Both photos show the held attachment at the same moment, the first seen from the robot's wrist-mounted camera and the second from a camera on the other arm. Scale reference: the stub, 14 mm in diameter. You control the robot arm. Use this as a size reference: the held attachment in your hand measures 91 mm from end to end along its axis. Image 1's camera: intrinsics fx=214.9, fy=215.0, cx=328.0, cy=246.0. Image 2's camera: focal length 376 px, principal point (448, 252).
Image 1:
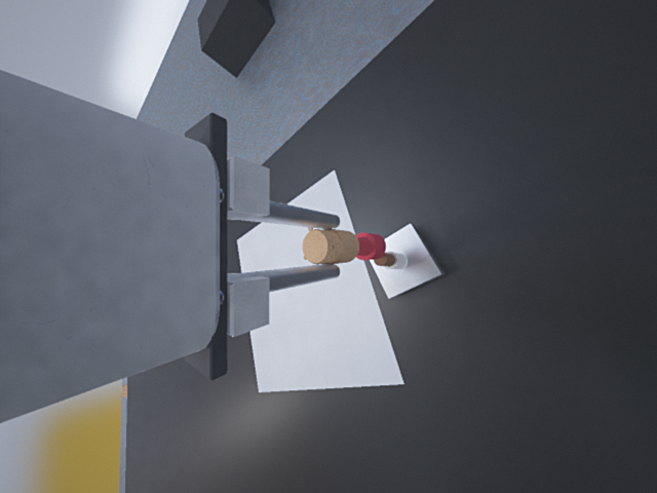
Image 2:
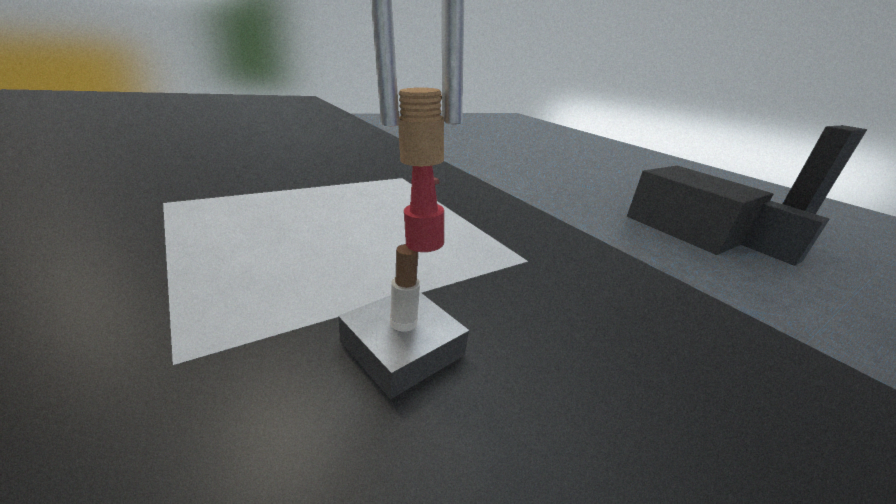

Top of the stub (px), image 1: (379, 258)
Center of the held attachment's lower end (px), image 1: (374, 246)
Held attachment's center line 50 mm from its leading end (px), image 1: (347, 246)
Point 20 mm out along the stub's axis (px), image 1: (370, 257)
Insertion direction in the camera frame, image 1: [0.59, 0.10, 0.80]
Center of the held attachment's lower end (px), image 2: (425, 243)
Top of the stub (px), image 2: (407, 249)
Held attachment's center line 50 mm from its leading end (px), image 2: (422, 166)
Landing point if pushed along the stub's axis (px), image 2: (424, 244)
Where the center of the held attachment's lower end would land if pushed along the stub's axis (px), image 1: (374, 246)

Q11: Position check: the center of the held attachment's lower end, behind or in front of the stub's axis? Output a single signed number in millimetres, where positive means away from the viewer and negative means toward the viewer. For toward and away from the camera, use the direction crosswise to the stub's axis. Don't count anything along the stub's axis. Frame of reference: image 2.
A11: +7.4

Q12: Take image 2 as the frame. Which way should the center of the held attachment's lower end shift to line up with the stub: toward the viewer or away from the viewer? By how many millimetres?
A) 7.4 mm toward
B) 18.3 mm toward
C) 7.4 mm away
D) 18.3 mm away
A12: A

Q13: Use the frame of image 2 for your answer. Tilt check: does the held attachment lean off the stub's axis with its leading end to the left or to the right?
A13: Right

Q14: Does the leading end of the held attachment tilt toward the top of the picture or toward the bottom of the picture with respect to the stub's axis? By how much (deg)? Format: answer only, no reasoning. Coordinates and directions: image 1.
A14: Up, 5.6°

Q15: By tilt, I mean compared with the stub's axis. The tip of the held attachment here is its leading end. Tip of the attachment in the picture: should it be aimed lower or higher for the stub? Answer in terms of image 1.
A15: lower

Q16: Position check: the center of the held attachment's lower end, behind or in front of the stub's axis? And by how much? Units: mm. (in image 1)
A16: Behind, 7.4 mm

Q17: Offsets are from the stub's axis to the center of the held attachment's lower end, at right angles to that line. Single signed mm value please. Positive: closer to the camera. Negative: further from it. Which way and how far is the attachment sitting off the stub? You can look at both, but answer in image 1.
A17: -7.4
